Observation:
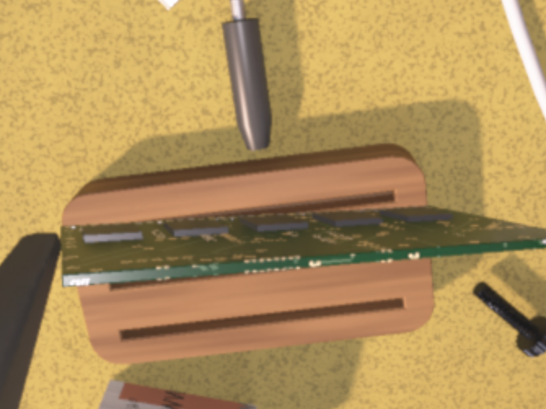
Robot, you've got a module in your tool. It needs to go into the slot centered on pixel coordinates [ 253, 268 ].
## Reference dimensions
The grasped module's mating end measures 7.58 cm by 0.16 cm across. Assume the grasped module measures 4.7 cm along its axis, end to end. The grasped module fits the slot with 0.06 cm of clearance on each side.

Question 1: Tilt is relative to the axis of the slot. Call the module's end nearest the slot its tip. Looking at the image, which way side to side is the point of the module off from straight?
Left

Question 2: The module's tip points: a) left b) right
a

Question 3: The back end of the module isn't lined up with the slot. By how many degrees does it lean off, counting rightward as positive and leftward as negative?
+16.1°

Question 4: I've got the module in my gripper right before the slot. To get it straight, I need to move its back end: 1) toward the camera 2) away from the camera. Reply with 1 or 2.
2

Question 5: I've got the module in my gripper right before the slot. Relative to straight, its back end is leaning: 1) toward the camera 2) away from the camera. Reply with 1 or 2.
1

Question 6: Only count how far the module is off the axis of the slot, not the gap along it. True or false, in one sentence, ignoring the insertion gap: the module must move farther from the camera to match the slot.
True, it must move farther from the camera.

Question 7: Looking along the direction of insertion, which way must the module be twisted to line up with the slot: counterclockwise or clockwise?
counterclockwise

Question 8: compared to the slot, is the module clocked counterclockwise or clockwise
clockwise
